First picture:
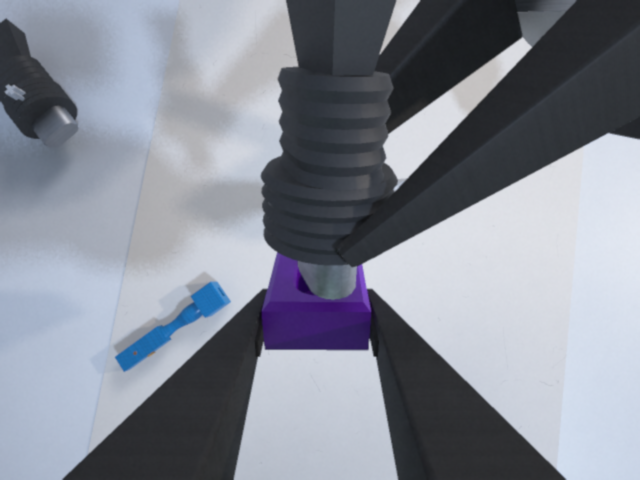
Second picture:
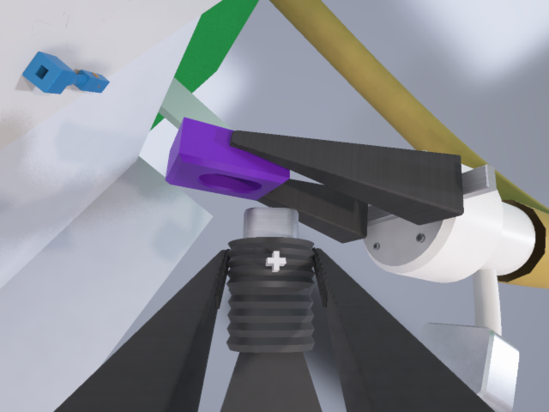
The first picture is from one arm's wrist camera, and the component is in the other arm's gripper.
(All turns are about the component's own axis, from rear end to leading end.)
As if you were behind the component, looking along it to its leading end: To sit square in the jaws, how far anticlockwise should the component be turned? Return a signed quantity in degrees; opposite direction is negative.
5
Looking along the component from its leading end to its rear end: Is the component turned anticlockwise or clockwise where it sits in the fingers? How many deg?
5° anticlockwise
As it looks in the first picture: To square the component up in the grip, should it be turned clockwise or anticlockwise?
Anticlockwise
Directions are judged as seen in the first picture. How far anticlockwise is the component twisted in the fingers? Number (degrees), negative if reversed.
-5
